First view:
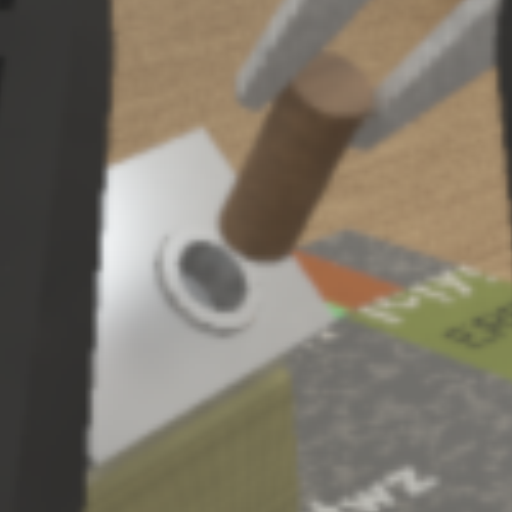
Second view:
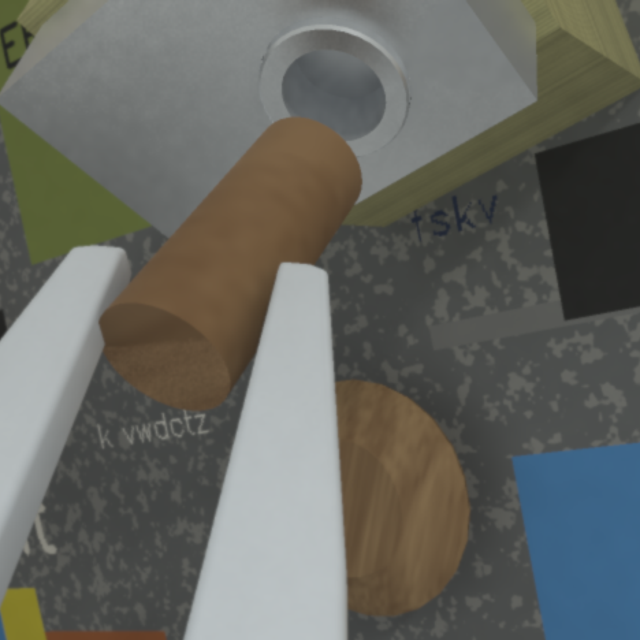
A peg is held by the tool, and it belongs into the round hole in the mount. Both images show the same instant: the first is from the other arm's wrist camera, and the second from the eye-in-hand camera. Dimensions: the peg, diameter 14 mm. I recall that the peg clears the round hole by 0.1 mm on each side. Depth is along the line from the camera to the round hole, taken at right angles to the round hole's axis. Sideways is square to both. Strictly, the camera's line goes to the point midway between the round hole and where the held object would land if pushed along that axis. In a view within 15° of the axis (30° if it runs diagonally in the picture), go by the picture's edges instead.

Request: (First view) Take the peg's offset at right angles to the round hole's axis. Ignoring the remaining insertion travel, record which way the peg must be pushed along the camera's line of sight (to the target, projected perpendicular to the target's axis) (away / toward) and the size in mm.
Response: Away, 0.8 mm
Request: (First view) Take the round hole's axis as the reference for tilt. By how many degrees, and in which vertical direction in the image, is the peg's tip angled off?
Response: 14° down
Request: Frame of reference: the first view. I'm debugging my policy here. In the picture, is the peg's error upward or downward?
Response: Upward
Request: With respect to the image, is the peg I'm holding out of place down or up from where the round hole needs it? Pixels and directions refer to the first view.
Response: up
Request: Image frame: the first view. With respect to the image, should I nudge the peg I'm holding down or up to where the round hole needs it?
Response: down
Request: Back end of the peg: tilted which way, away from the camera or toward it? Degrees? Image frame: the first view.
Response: Toward the camera, 5°
